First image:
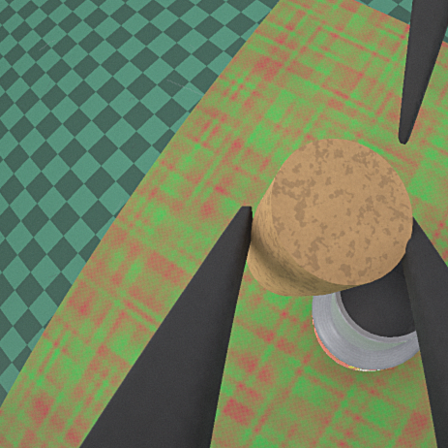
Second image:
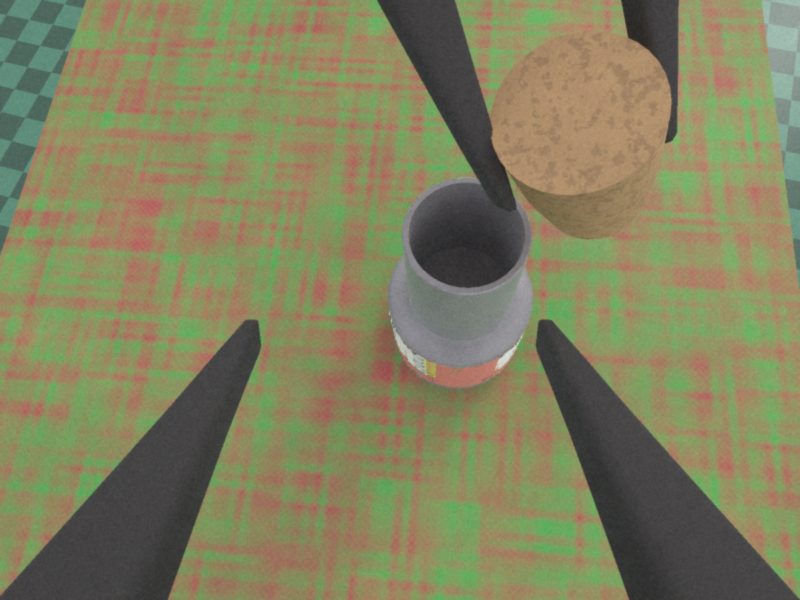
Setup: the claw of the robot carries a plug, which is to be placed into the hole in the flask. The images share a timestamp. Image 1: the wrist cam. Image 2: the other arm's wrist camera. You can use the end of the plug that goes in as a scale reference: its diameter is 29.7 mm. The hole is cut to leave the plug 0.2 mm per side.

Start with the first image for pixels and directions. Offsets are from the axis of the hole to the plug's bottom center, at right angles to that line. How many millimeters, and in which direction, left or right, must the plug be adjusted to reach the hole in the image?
29.5 mm, right

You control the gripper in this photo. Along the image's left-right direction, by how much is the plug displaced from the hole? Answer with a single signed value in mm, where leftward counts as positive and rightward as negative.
+29.5 mm
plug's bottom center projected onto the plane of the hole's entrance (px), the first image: (290, 261)
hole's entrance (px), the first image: (390, 286)

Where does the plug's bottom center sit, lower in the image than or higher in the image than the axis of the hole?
higher

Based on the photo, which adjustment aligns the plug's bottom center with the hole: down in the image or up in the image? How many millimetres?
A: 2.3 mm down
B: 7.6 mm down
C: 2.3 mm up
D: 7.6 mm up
B
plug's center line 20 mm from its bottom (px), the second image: (585, 158)
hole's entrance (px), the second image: (466, 233)
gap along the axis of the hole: 10.9 mm
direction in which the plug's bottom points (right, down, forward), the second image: [0.36, 0.18, 0.91]
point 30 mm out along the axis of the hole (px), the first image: (407, 264)

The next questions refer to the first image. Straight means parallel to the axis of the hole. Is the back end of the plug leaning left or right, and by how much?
Right, 20°

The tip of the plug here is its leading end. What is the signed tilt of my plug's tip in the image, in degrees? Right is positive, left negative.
-20°
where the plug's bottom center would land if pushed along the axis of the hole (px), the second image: (582, 212)
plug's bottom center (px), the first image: (288, 252)
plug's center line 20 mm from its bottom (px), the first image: (312, 234)
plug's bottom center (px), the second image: (592, 190)
